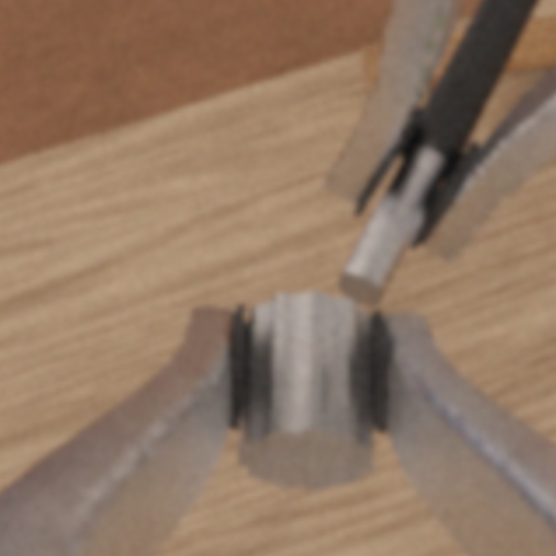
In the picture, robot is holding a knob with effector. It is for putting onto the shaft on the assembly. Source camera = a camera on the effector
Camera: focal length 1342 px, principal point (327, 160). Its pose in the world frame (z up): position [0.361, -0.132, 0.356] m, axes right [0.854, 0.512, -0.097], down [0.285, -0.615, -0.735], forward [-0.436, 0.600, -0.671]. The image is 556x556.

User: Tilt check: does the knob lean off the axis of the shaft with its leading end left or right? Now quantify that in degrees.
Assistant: Left, 23°

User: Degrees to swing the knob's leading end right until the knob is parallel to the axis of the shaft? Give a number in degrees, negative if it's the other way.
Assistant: 23

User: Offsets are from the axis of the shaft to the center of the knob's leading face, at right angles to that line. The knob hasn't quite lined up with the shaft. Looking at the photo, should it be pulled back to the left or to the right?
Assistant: It should be pulled back to the right.

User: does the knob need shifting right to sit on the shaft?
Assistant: yes

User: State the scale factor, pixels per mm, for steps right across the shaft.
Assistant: 7.0

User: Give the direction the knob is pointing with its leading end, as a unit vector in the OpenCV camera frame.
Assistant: [0.00, -0.79, 0.62]

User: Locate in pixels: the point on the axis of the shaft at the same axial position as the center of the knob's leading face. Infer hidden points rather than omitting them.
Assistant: (336, 336)

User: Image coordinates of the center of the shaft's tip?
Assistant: (360, 290)

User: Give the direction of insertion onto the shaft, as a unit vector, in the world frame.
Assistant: [-0.12, 0.99, 0.04]

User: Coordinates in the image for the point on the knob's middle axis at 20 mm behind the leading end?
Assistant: (307, 458)

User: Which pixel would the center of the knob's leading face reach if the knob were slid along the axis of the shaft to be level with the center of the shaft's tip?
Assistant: (333, 280)

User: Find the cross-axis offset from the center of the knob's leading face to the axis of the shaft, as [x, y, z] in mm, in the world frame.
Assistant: [4.0, 0.5, -0.6]

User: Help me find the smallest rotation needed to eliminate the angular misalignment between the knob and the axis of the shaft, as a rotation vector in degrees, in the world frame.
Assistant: [-7, 0, -22]

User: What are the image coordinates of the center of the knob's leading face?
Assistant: (309, 326)

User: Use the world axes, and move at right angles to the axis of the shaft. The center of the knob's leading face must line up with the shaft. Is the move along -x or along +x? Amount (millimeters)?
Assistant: +x, 4.0 mm
